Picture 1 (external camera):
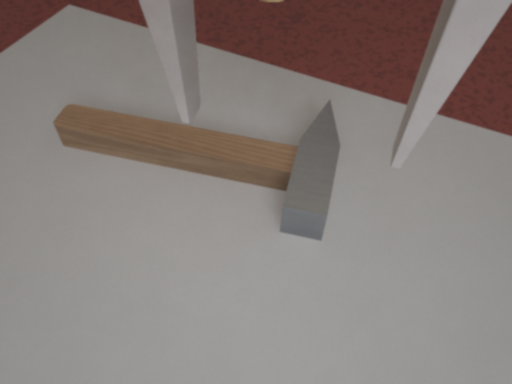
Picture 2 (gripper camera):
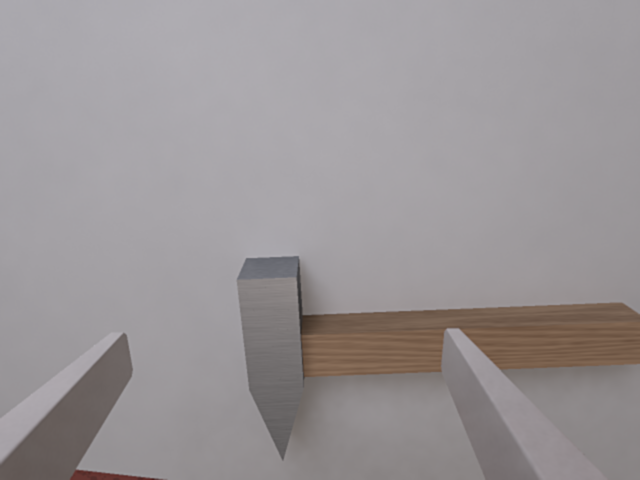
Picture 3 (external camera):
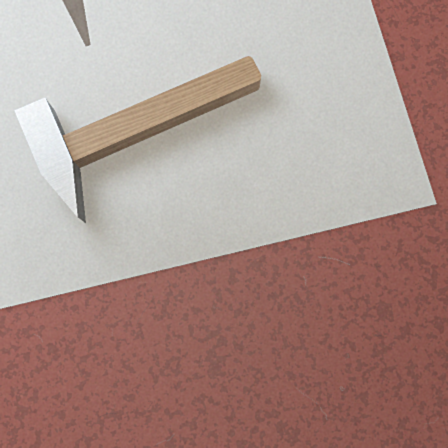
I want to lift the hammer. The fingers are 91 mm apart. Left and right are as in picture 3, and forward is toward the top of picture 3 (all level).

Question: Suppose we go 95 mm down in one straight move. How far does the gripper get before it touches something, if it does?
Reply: About 80 mm
